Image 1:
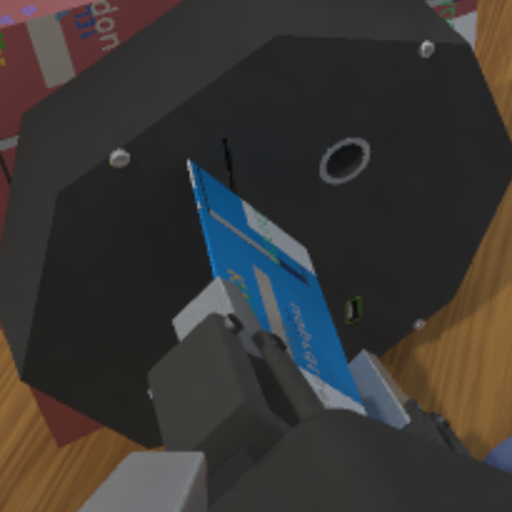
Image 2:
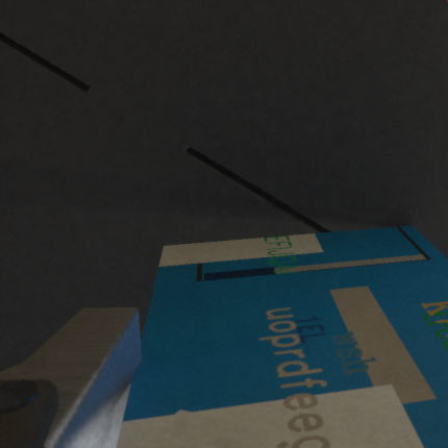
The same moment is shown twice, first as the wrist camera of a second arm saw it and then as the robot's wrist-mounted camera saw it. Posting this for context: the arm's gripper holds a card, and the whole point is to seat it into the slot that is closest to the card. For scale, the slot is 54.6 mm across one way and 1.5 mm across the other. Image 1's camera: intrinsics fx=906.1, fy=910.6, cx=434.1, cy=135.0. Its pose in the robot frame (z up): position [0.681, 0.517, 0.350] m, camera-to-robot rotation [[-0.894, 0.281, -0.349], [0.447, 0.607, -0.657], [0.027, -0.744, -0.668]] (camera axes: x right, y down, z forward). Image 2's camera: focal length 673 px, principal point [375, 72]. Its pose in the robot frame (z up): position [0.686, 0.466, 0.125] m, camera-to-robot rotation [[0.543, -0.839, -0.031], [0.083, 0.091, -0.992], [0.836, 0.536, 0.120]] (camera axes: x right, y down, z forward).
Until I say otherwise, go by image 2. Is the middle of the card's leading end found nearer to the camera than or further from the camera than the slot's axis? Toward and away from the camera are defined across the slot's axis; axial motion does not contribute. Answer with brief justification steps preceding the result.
Image 2: leading end at [293, 236], slot at [291, 212]
Image 1: leading end at [250, 207], slot at [236, 204]
Let g be the gap along the axis, d the offset away from image 2's camera, and s the offset to the right in image 2
s ≈ 1.6 mm
In image 2 it looks 5.0 mm out along the axis: 0.38 g + 0.93 d - 0.01 s = 5.0
In image 1 it looks 3.0 mm out along the axis: 0.74 g - 0.05 d - 0.67 s = 3.0
Solving: g = 5.7 mm, d = 3.1 mm
Final answer: Further

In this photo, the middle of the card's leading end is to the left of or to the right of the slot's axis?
Right

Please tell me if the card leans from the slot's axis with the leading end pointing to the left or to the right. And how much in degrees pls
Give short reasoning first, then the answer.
Leading end at [293, 236]
50 mm back along its center line: [332, 336]
If it were straight, that would be at [262, 379]
The difference has a component of 59.0 px to the right
At about 6.86 px/mm, that's 59.0 / 6.86 = 8.6 mm
Its rear end leans asin(8.6 / 50) = 10° that way, so its leading end points to the left
Final answer: 10° left

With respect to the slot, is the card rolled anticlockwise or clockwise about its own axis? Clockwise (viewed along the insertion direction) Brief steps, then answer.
Across its leading end, its midline runs from [170, 247] to [405, 227]
Matched to the slot, that would run from [189, 179] to [388, 289]
So it's rolled about 33° anticlockwise
Final answer: Anticlockwise

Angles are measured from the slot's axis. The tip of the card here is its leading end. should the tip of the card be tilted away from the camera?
no
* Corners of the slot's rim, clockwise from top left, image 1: [223, 142], [227, 140], [248, 259], [243, 260]
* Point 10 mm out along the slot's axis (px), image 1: [249, 224]
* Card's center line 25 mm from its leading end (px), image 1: [266, 261]
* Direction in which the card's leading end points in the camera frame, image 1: [-0.34, -0.55, 0.76]
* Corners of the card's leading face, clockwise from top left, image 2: [170, 244], [405, 225], [405, 229], [170, 249]
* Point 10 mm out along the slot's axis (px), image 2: [287, 230]
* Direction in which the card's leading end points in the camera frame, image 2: [-0.23, -0.05, 0.97]
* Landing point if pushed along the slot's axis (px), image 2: [295, 226]
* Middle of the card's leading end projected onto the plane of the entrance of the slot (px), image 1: [242, 195]
